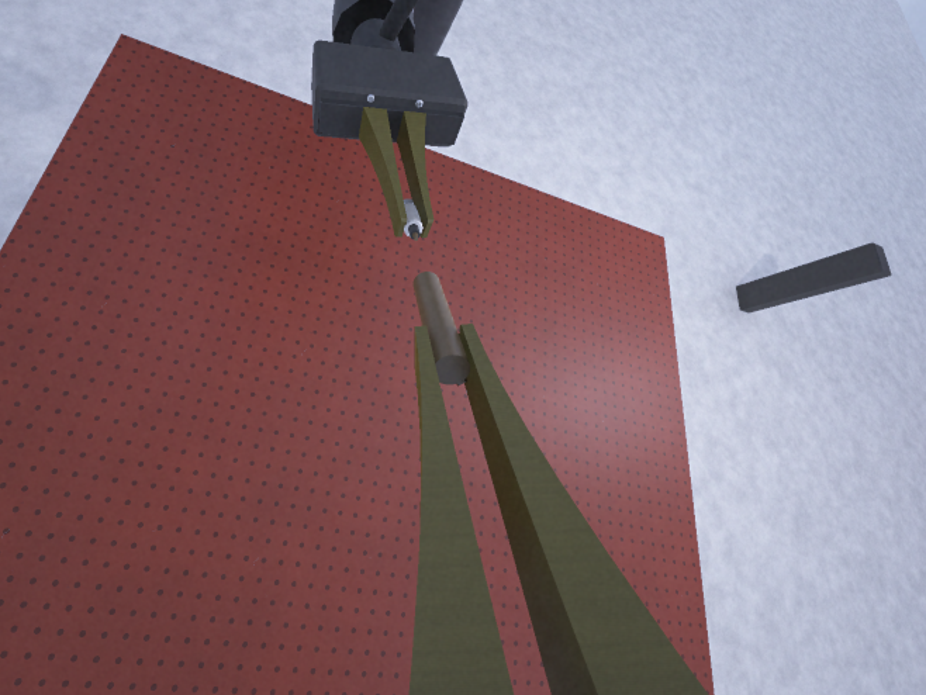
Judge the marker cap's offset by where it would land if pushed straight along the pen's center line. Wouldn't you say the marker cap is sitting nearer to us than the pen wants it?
Yes
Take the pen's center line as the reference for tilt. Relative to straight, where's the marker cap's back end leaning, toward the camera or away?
It's leaning toward the camera.
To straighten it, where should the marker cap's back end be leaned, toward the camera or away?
It should be leaned away from the camera.
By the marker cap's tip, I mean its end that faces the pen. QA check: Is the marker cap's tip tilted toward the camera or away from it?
The tip is tilted 3° away from the camera.
